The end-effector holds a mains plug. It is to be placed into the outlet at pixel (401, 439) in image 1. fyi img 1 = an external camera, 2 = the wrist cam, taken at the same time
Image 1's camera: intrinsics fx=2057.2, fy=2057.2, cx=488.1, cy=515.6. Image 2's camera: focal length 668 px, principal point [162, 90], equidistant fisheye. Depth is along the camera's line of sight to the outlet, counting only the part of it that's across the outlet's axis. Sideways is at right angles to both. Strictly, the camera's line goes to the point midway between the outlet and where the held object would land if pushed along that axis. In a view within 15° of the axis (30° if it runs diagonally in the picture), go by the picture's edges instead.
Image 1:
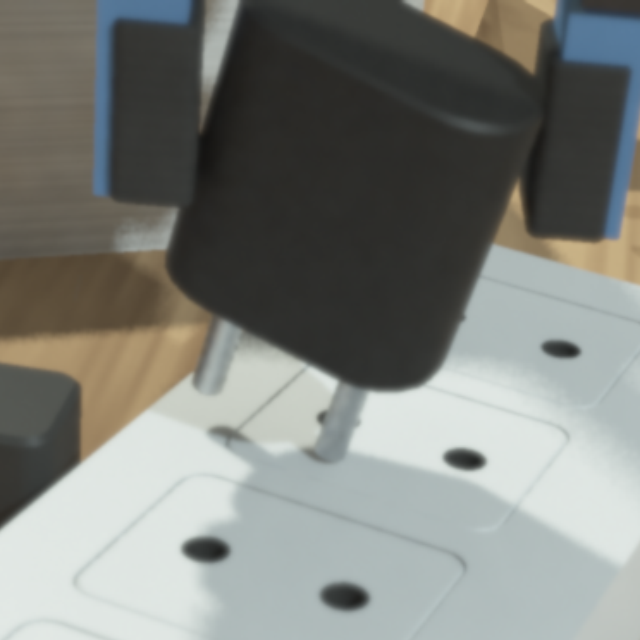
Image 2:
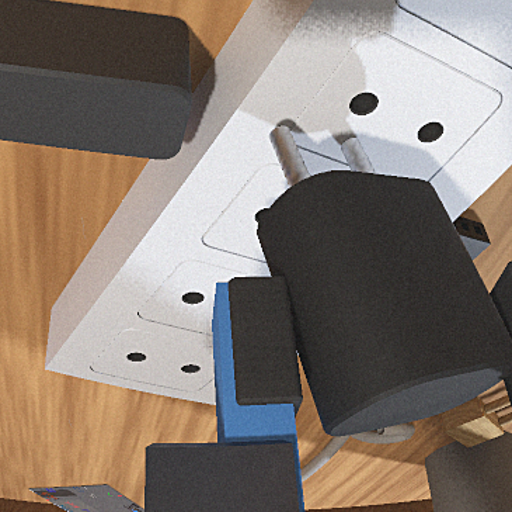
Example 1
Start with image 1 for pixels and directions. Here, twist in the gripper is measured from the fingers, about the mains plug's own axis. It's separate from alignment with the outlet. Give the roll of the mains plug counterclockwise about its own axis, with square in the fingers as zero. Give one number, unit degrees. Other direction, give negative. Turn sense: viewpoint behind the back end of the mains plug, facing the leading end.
-24.8

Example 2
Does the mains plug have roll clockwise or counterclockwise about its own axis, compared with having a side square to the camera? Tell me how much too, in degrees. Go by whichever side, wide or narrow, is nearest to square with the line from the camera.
clockwise, 15.7°

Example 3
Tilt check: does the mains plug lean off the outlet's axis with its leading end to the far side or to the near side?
far side

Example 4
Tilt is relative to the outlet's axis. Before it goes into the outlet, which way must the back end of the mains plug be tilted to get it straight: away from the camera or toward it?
The back end must be tilted 5.9° away from the camera.

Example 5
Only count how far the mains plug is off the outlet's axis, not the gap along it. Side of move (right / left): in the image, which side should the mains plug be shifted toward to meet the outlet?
Right

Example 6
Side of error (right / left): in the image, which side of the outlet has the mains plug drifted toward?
Left

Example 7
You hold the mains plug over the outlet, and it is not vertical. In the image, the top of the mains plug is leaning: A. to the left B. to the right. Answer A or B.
B

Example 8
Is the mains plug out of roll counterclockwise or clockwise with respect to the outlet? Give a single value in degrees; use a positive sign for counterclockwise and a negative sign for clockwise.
1.3
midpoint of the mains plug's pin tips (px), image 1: [267, 421]
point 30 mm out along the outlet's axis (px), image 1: [423, 240]
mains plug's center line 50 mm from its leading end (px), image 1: [378, 100]
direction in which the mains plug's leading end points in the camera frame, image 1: [-0.33, 0.74, 0.58]
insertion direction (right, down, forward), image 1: [-0.12, 0.84, 0.53]
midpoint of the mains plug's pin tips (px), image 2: [315, 137]
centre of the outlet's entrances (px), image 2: [398, 118]
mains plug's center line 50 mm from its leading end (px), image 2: [413, 359]
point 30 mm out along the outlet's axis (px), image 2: [439, 229]
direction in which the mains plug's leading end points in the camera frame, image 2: [-0.21, -0.70, 0.69]
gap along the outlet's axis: 2.8 mm
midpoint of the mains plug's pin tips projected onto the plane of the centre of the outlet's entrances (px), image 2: [313, 128]
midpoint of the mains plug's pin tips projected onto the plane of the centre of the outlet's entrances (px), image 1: [266, 438]
